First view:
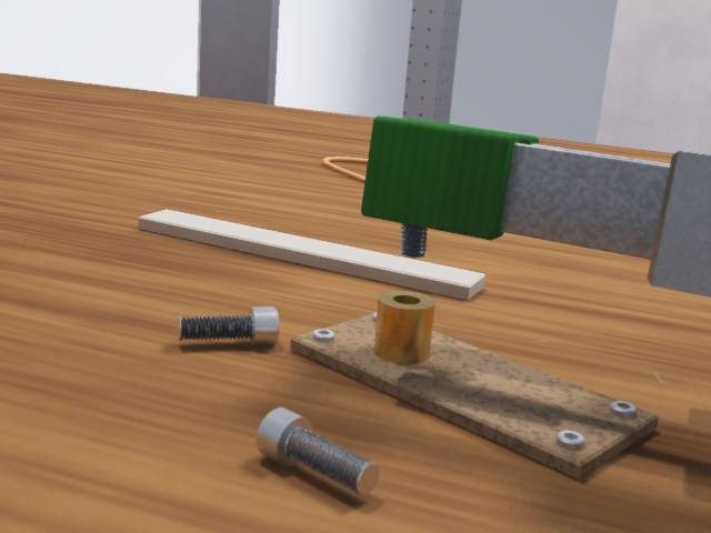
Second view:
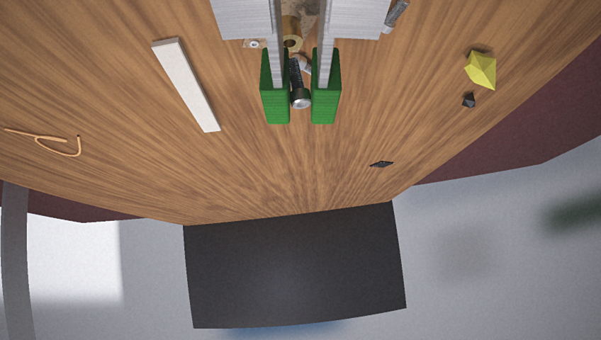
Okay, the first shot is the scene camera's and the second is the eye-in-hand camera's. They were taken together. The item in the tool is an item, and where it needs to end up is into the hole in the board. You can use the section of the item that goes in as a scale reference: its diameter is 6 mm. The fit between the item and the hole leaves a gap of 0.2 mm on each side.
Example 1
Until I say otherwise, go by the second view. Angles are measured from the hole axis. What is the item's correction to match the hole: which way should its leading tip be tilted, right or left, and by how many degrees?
Right, 4 degrees
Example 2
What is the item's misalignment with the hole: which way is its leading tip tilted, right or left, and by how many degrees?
Left, 4 degrees
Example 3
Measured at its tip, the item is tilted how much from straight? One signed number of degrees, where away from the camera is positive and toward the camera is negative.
-3°
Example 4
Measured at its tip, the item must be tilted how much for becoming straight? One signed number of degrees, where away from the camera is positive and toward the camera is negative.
+3°
